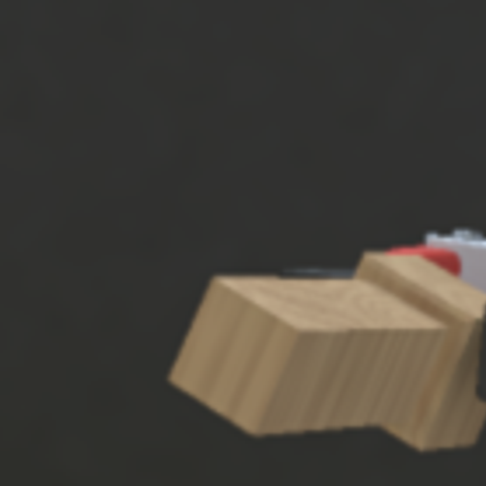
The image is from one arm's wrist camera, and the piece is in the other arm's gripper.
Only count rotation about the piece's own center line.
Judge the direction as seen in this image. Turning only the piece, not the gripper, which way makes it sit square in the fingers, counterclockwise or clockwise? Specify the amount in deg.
20° counterclockwise

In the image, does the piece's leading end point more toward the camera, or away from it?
Toward

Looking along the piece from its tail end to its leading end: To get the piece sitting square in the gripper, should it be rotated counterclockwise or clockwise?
Clockwise

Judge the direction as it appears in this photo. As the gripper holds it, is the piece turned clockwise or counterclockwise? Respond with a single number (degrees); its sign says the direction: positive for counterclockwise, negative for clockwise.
-20
